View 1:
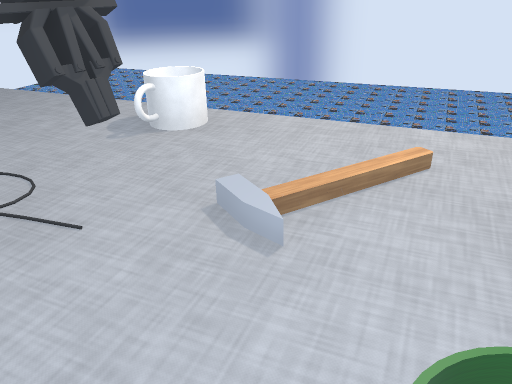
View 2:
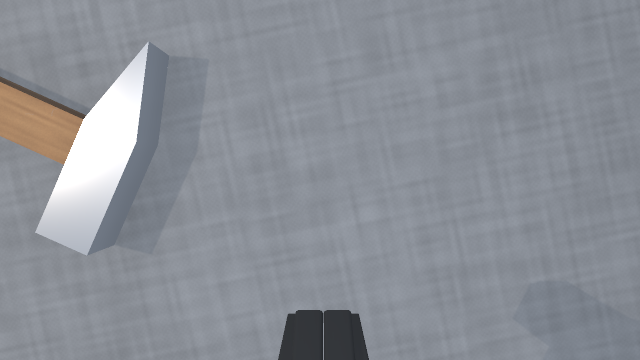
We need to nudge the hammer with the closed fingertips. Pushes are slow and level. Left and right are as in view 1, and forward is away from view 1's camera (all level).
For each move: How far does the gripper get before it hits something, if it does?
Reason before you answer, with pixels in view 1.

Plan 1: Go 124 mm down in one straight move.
Path of the gripper's tip: (103, 120) to (130, 267)
Height above the table: 110 mm to -14 mm
After 106 mm, a finger hits the table at (125, 246).
Answer: About 106 mm
